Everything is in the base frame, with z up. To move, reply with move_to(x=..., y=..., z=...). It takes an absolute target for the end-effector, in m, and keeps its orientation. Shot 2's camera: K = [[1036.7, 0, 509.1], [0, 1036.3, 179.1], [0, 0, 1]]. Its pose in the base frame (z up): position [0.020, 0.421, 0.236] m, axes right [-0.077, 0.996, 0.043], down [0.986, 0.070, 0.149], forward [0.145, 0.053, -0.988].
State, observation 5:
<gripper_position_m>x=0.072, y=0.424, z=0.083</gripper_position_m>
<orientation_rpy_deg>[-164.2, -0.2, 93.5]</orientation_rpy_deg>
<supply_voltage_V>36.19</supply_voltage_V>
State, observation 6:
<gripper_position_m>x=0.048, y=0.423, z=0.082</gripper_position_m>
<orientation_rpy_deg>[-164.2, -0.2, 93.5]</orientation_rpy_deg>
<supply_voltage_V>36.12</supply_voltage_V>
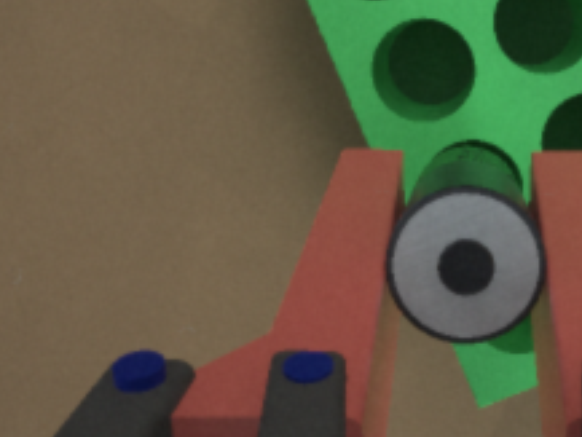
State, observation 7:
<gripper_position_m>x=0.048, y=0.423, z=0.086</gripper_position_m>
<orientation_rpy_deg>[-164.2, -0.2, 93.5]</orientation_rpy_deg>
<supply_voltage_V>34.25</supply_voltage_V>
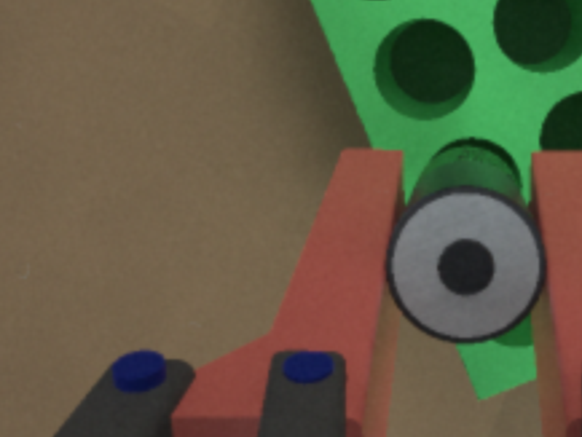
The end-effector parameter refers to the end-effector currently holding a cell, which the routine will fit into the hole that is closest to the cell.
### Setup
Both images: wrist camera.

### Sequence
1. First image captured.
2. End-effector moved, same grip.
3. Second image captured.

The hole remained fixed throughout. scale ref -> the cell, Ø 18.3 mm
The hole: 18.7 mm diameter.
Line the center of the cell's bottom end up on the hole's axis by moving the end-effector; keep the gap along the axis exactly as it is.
move_to(x=0.048, y=0.424, z=0.086)
